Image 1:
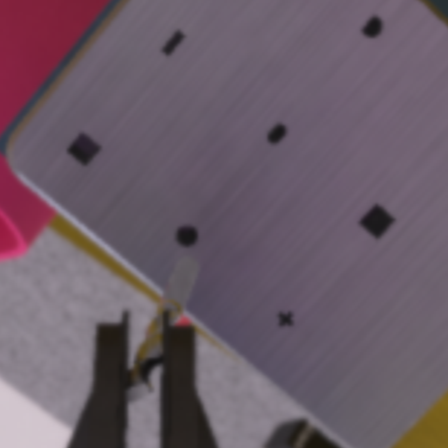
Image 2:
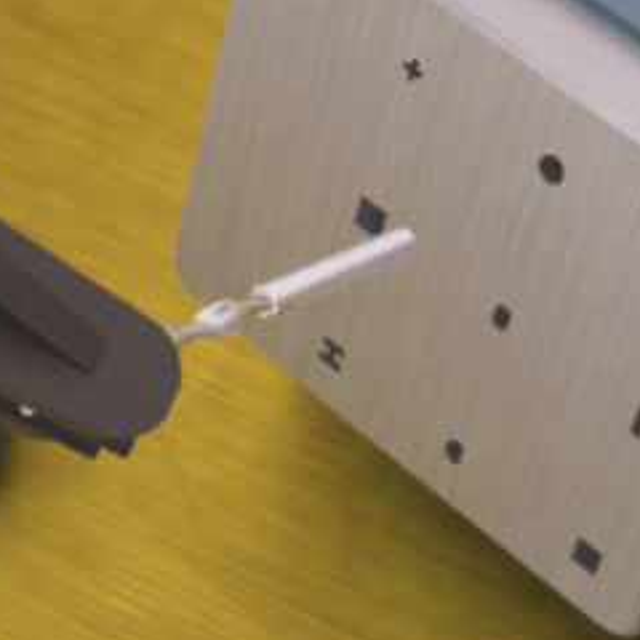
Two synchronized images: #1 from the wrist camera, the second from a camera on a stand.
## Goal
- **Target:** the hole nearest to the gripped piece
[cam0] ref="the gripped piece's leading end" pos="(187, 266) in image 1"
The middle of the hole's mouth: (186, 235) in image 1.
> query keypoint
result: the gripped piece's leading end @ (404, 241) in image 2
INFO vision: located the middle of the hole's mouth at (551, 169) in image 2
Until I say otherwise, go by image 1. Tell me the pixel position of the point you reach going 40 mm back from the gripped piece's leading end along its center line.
(147, 363)
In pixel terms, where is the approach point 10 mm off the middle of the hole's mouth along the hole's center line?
(188, 249)
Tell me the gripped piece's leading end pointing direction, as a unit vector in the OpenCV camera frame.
[0.15, -0.27, 0.95]
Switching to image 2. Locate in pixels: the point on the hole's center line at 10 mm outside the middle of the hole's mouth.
(493, 193)
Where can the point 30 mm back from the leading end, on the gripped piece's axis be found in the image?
(198, 330)
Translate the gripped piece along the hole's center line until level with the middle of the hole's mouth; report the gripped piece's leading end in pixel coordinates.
(557, 176)
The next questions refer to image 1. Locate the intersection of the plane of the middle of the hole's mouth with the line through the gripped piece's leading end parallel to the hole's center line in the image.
(183, 230)
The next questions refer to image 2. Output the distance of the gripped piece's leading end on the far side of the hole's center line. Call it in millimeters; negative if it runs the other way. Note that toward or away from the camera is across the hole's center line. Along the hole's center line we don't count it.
-0.4
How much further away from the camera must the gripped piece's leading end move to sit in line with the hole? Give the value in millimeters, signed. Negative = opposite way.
0.4
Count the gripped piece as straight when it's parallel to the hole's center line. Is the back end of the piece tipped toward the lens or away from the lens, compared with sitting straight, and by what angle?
Toward the lens, 8°
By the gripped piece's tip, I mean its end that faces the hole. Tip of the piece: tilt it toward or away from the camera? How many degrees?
Toward, 8°
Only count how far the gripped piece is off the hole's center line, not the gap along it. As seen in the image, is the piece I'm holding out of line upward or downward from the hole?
downward
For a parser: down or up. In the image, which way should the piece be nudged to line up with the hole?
up
